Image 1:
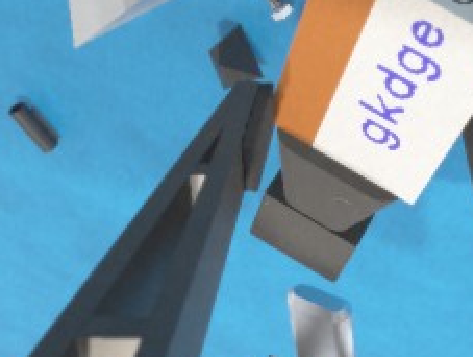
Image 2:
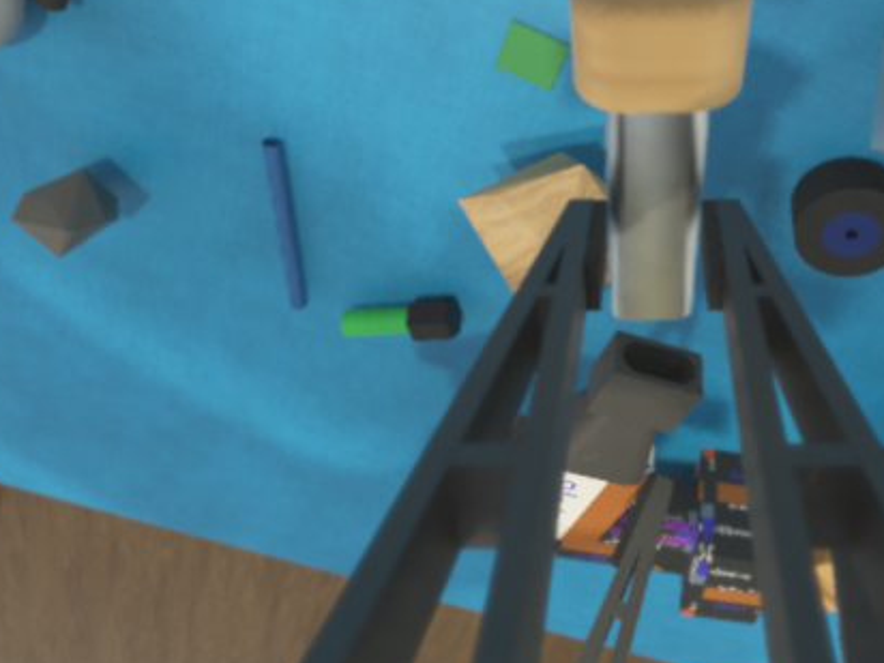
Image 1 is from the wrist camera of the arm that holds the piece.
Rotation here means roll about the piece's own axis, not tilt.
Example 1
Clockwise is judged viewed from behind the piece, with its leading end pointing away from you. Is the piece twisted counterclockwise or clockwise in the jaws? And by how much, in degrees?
Clockwise, 23.4°
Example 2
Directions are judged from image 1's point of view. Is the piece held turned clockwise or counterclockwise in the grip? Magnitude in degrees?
Clockwise, 23.4°
